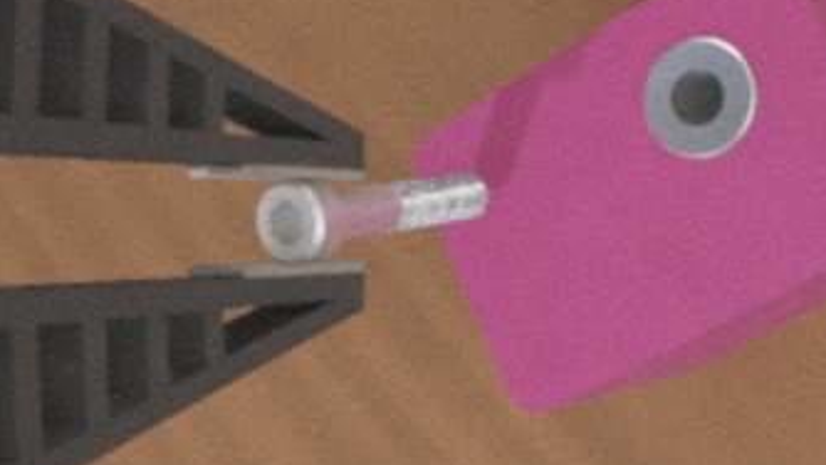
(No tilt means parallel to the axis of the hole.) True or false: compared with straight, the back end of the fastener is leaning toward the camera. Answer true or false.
true
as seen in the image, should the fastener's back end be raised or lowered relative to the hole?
it should be raised.
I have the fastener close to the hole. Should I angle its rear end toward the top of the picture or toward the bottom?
Top
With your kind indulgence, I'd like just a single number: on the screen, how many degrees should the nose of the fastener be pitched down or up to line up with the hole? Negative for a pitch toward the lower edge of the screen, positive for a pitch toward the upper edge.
-5°
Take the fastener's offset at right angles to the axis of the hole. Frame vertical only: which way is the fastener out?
Toward the bottom
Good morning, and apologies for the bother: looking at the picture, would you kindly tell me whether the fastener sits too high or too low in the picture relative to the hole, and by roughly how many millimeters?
Too low, by 16 mm
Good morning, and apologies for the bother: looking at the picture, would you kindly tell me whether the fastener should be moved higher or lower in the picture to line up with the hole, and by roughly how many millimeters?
Higher, by 16 mm
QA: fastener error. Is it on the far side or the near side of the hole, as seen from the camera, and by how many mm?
Far side, 30 mm
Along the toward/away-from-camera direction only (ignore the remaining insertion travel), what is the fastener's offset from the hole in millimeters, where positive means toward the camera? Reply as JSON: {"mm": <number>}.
{"mm": -30}
